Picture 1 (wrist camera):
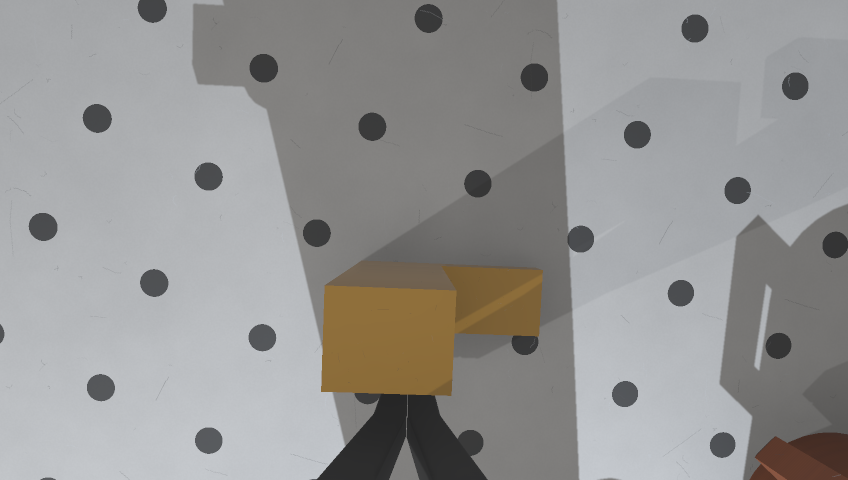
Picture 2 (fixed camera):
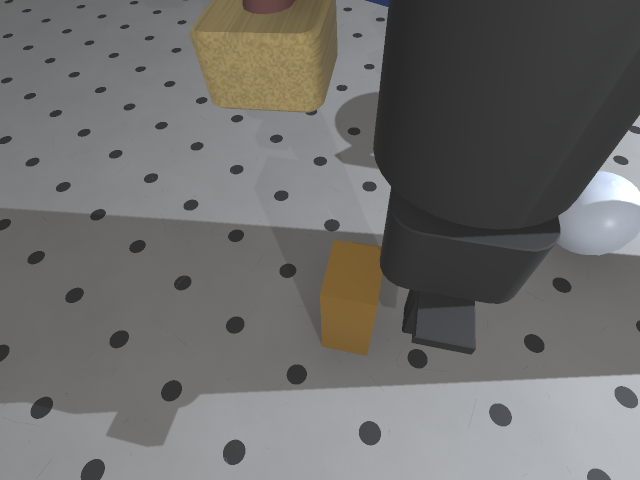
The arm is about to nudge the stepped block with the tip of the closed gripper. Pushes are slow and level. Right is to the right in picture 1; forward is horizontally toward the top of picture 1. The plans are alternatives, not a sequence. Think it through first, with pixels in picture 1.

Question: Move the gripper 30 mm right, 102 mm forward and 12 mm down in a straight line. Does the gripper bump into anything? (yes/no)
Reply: Path of the gripper's tip: (408, 388) to (477, 144)
Height above the table: 13 mm to 1 mm
After 18 mm, a finger hits the stepped block at (357, 391).
Answer: yes

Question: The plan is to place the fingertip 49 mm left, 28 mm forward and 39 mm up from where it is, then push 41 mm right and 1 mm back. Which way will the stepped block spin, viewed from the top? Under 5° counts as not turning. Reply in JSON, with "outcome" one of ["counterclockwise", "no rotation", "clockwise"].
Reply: Center of mass: (411, 309)
Path: (238, 357) to (378, 358)
Looking along the push, its line passes 10 mm right of the center of mass.
Pushing on the right turns it counterclockwise.
Answer: {"outcome": "counterclockwise"}

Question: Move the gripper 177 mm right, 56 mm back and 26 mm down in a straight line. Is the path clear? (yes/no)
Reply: Path of the gripper's tip: (408, 388) to (764, 471)
Height above the table: 13 mm to -13 mm
After 96 mm, a finger hits the table at (608, 444).
Answer: no
